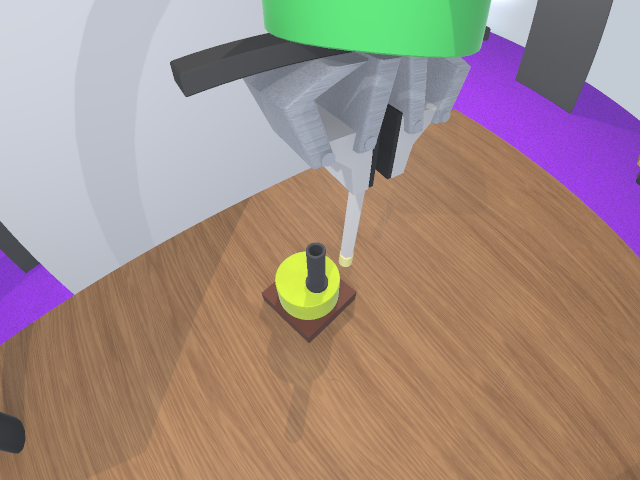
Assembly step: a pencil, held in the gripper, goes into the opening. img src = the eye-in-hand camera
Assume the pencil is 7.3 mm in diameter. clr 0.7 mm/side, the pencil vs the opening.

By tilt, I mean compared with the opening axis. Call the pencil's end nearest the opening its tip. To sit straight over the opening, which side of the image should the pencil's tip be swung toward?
Right
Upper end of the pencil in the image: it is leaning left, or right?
right
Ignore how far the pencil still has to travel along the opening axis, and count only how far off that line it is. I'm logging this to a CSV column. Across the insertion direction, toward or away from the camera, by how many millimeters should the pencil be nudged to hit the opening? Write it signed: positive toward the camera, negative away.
-20.2
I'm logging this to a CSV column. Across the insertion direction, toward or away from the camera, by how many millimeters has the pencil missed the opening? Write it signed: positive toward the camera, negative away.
20.2
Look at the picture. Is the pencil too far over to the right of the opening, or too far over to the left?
right
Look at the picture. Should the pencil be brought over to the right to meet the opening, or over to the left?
left
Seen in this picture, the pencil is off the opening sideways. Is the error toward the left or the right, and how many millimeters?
Toward the right, 17.5 mm
